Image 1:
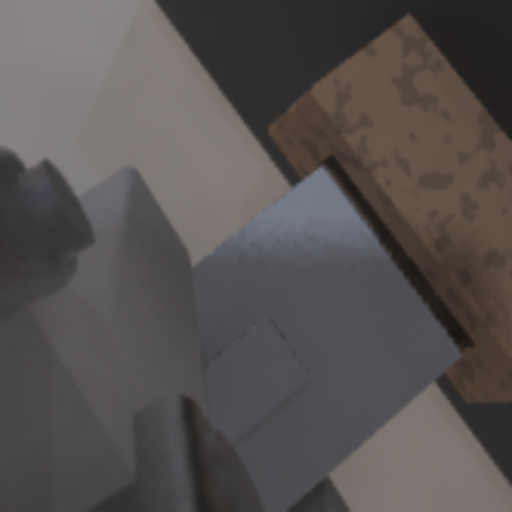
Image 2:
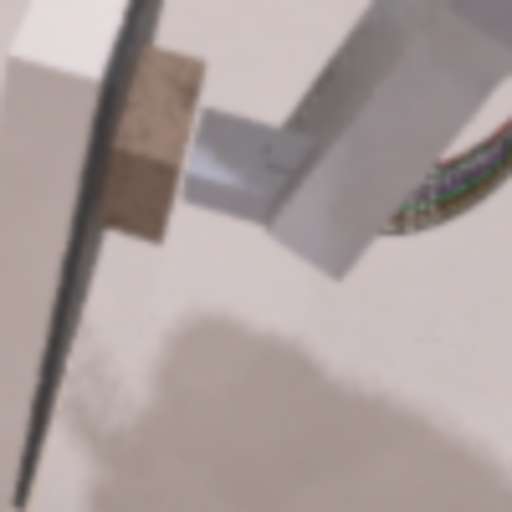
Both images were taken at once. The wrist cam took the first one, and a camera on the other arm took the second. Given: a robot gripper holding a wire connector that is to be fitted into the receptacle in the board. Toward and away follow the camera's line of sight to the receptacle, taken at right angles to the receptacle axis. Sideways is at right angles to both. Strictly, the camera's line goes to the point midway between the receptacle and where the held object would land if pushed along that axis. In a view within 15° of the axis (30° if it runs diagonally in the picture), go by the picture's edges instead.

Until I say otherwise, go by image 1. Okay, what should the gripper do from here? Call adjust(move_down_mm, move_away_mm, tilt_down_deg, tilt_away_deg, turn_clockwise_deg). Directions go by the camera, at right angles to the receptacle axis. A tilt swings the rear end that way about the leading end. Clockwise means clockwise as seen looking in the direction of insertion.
adjust(-0.1, -0.2, 0, 0, 0)

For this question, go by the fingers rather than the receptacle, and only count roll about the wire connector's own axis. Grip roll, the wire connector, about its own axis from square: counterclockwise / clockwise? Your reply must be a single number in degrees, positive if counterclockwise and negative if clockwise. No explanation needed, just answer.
15
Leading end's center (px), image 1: (382, 261)
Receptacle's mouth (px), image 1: (391, 252)
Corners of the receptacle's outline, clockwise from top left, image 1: (313, 167), (332, 153), (477, 346), (449, 351)
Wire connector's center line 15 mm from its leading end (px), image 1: (250, 370)
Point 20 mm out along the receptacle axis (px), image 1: (214, 399)
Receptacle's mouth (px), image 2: (186, 150)
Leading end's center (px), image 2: (191, 152)
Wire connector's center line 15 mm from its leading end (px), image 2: (277, 176)
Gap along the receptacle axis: 1.1 mm
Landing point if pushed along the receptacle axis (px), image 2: (185, 150)
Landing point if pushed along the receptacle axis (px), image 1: (391, 254)

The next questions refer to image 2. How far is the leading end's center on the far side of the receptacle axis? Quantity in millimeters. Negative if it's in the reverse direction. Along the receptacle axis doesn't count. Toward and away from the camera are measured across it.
0.2
